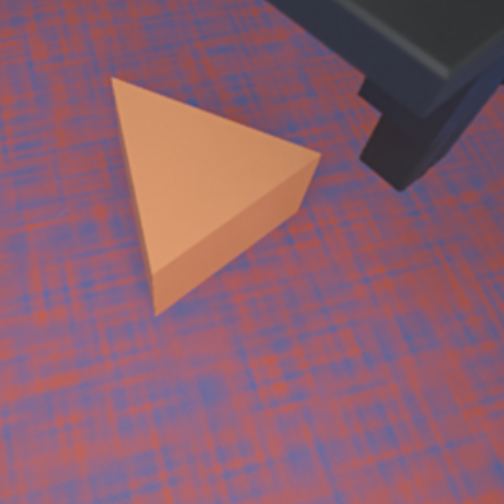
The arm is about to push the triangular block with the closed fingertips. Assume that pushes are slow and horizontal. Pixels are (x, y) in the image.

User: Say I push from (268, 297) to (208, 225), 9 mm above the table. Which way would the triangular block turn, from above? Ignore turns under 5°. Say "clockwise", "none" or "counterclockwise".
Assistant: none
